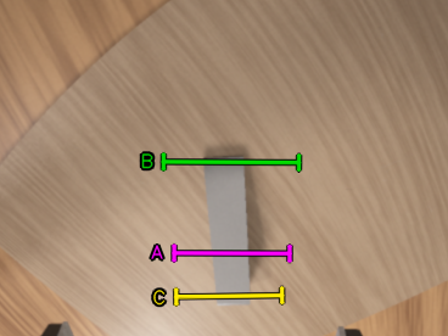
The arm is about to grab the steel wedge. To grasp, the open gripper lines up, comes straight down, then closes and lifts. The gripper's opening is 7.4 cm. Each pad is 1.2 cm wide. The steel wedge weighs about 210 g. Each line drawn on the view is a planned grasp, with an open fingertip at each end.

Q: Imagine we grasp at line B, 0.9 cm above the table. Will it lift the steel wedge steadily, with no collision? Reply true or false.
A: false
